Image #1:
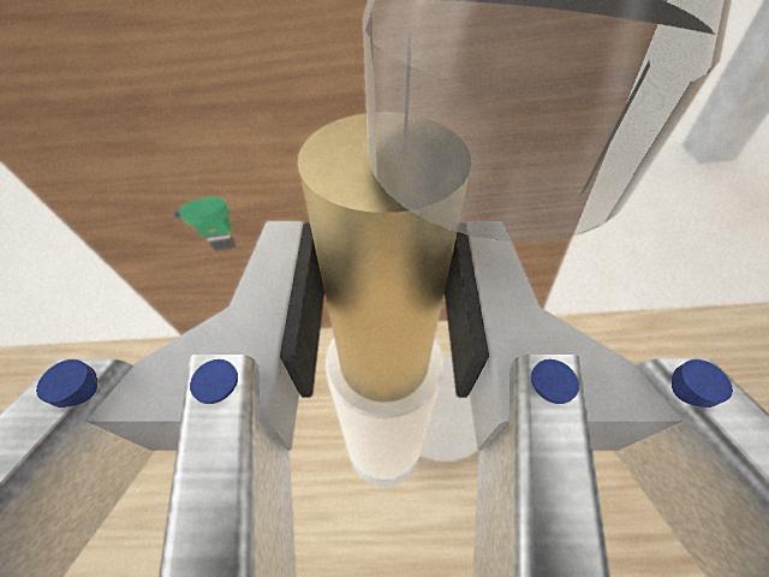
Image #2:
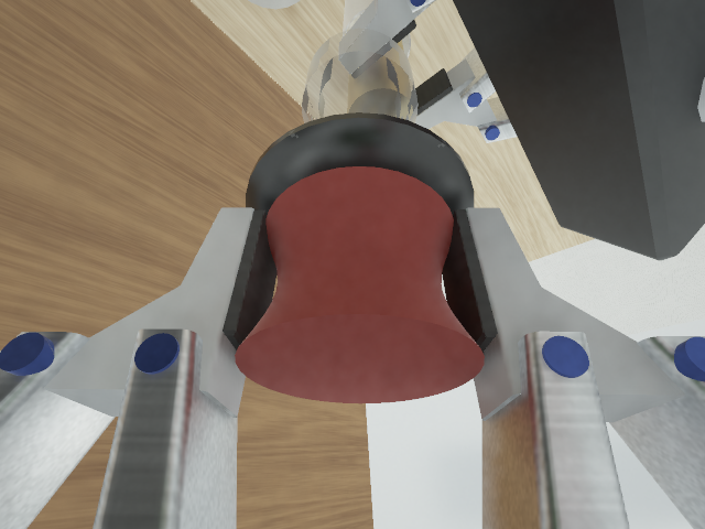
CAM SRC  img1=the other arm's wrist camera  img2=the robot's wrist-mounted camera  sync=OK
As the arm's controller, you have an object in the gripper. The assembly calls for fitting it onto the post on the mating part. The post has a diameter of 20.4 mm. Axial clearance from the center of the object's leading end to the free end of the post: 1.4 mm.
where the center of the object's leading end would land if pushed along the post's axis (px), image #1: (492, 163)

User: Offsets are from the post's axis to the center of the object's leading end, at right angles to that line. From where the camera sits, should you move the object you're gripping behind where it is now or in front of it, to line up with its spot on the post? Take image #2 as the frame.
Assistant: Behind

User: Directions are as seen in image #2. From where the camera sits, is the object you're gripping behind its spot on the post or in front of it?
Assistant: In front
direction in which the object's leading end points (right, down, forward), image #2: [0.01, -0.80, 0.60]

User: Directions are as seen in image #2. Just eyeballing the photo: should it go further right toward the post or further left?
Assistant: It should go further right.

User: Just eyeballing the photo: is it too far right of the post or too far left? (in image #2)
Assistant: It's too far left.
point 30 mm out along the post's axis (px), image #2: (385, 190)
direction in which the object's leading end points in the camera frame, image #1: [0.00, 0.61, 0.79]
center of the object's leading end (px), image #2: (359, 88)
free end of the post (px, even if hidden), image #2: (380, 122)
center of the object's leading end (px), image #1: (495, 153)
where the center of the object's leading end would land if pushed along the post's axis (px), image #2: (359, 85)
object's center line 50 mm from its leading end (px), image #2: (359, 224)

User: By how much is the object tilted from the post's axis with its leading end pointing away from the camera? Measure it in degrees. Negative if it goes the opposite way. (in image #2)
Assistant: 0
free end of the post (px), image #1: (384, 155)
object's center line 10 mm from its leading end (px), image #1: (520, 54)
